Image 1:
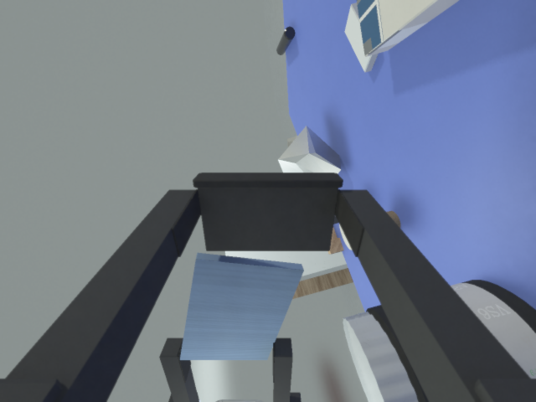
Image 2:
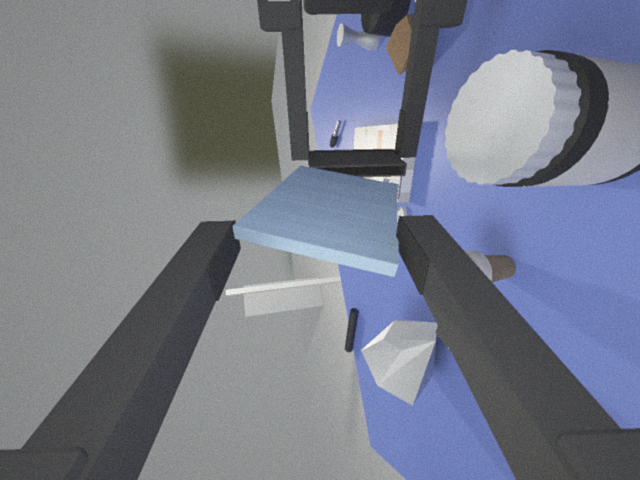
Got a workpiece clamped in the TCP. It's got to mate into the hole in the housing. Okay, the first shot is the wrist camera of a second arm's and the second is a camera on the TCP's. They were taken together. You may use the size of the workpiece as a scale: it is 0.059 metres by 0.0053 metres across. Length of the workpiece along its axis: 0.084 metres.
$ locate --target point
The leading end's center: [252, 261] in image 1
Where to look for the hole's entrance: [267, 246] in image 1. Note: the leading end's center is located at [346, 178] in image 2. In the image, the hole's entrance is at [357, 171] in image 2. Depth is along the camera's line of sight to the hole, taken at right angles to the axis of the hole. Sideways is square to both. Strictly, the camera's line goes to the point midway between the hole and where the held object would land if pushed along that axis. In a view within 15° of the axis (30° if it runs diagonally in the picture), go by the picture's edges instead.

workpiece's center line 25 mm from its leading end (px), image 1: [243, 294]
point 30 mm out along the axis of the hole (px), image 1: [267, 289]
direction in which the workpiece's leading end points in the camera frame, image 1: [0.25, -0.88, -0.40]
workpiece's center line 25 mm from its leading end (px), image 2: [339, 192]
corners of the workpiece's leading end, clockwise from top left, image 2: [300, 165], [396, 184], [394, 192], [299, 173]
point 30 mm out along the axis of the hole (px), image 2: [365, 187]
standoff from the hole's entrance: 11 mm
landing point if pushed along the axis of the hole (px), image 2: [344, 173]
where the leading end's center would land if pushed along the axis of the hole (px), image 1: [252, 245]

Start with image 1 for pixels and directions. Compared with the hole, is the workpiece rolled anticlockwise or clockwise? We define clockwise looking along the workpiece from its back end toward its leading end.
clockwise

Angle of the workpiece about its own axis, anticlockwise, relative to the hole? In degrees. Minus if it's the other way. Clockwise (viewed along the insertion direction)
-8

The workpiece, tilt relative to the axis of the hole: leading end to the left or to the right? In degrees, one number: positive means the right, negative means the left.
14

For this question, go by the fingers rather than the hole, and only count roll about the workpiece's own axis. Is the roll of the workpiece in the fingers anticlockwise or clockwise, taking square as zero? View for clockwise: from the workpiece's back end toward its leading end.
clockwise

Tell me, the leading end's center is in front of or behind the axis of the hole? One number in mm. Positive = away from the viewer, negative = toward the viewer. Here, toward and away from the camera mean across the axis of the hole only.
2

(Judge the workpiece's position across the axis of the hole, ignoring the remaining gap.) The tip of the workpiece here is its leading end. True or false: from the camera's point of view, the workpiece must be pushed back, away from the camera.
False

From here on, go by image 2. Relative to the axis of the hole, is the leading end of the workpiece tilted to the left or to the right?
right

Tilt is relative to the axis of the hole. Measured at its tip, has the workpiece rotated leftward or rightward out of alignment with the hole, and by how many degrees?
Rightward, 13°
